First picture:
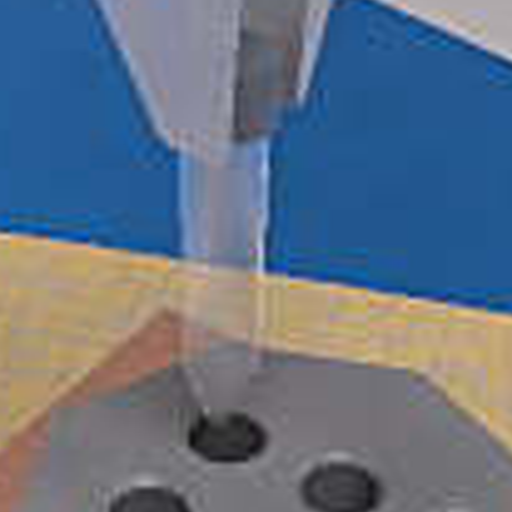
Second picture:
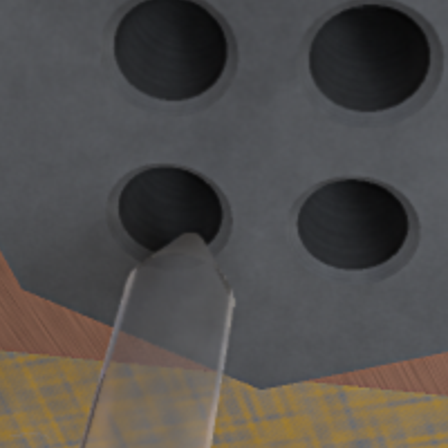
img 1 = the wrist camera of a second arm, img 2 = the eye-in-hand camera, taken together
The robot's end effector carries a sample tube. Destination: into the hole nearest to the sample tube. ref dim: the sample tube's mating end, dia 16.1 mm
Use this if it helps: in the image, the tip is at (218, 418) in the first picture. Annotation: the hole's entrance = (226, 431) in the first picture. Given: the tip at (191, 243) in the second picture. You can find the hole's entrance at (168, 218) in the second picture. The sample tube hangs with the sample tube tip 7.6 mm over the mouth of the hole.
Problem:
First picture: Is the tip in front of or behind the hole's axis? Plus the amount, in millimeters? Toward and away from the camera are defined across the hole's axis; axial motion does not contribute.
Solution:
4.3 mm in front
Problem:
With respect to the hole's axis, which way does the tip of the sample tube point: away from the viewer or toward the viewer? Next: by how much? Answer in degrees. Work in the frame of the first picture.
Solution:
0°
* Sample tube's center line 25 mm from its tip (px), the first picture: (220, 326)
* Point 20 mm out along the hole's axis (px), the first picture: (228, 361)
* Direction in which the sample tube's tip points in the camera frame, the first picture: [-0.08, 0.70, 0.71]
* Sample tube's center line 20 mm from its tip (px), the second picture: (173, 321)
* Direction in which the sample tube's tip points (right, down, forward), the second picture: [0.21, -0.55, 0.81]
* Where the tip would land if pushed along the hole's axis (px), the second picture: (197, 216)
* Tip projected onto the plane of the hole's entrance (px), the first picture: (217, 444)
